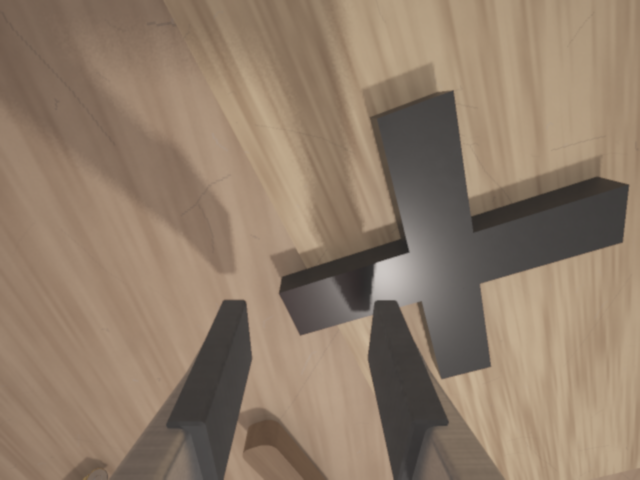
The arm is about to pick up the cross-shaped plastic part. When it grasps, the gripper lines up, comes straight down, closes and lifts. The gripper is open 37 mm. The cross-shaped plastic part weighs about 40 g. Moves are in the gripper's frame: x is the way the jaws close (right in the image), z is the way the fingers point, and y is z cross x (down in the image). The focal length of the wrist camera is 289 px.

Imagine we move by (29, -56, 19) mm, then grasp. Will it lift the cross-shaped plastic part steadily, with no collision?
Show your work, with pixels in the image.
Open fingertips: (348, 131) and (475, 134)
Their height above the table: 6 mm
Way in: clear.
The fingers overlap it by 4 mm from their tips.
Width at the pads: 27 mm
Once gripped, the pads press on it head-on.
Weight: about 40 g
Center of mass: (439, 260), 44 mm horizontally from the middle of where it's gripped
The pads can hold that.
Answer: Yes.
